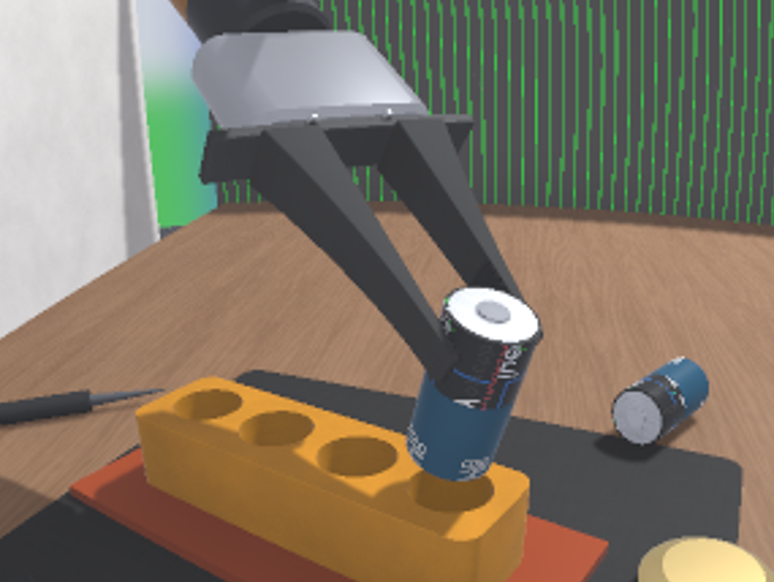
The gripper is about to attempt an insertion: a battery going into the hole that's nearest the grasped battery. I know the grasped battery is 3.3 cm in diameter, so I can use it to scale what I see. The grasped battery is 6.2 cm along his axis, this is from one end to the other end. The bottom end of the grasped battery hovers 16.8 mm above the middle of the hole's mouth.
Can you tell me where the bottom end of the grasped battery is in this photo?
(449, 449)
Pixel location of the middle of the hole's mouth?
(450, 487)
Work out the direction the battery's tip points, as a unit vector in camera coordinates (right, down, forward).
[-0.11, 0.73, 0.67]
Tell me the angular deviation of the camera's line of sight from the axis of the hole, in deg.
58
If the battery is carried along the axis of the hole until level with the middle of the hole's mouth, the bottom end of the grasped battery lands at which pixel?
(447, 488)
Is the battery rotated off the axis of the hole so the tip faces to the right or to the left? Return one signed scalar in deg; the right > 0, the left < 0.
-13
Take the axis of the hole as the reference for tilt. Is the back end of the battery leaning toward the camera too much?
Yes
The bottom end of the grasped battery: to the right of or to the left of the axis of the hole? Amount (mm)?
1.0 mm left
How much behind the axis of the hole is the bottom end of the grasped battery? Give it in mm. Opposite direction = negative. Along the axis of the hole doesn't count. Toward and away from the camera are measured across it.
-0.4
